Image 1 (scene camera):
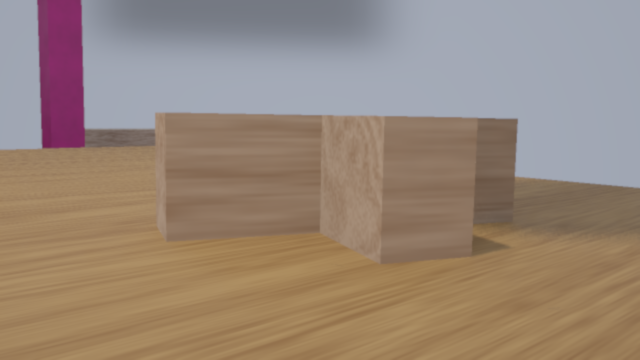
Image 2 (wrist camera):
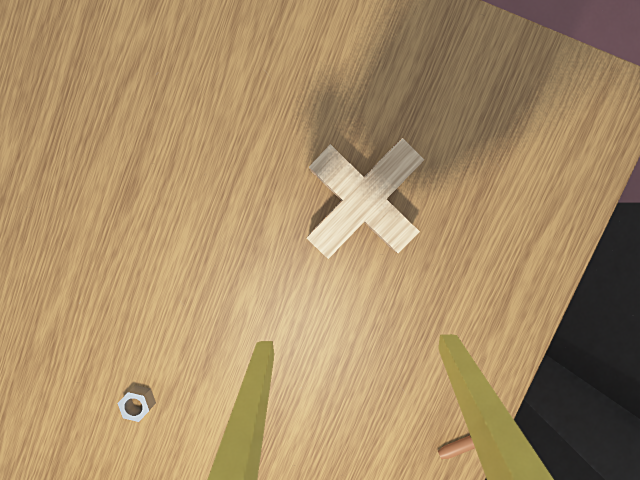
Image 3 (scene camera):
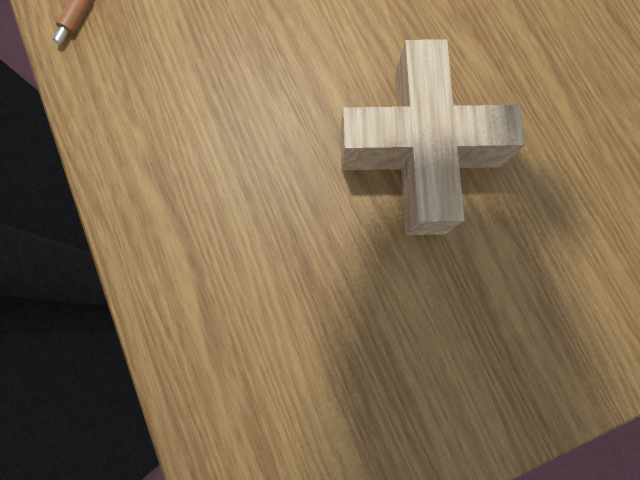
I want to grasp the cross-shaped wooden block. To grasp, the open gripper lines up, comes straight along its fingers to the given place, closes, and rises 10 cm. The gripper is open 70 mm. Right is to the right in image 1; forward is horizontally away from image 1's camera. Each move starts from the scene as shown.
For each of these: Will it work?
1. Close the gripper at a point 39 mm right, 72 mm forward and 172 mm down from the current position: No.
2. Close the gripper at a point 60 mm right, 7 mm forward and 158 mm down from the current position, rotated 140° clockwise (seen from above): Yes.
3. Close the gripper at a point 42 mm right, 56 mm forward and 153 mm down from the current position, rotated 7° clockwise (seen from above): Yes.
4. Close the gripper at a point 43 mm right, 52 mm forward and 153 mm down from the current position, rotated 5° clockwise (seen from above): Yes.
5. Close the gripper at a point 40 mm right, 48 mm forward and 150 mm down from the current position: Yes.
